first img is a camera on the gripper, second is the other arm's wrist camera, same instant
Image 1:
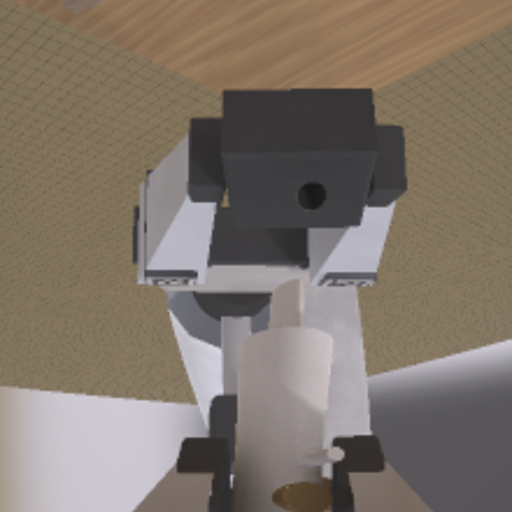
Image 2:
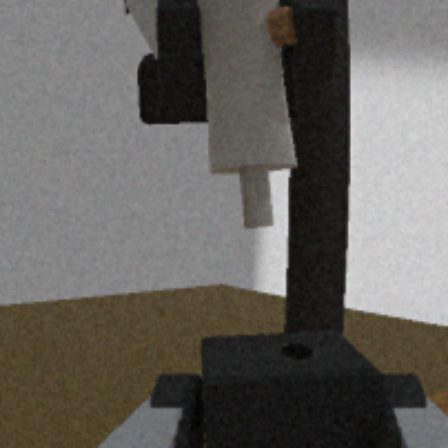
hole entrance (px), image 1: (311, 197)
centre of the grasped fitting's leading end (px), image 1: (287, 288)
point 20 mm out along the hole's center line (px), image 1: (314, 284)
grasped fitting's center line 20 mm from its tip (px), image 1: (282, 388)
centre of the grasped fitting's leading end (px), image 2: (259, 227)
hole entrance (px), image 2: (296, 350)
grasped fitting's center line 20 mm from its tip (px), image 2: (250, 128)
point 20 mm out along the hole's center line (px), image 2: (294, 247)
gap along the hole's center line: 23.7 mm
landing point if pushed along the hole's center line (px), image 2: (263, 343)
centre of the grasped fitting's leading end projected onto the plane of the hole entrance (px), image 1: (286, 181)
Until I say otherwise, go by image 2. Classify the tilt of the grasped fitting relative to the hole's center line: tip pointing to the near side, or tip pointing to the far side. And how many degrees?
near side, 2°
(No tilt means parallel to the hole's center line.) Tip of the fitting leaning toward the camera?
Yes
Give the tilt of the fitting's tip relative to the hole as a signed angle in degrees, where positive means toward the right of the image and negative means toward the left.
+4°
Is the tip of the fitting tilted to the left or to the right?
The tip is tilted to the right.
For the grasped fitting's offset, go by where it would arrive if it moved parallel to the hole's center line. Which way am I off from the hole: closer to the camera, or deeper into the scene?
Deeper into the scene.
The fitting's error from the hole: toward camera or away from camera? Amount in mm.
Away from camera, 7.1 mm.
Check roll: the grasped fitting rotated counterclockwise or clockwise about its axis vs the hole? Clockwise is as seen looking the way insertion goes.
clockwise
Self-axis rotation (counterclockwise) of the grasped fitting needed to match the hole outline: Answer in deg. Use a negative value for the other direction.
25
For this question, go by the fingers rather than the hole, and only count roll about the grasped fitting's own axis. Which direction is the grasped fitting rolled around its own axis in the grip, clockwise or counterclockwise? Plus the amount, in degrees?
clockwise, 26°
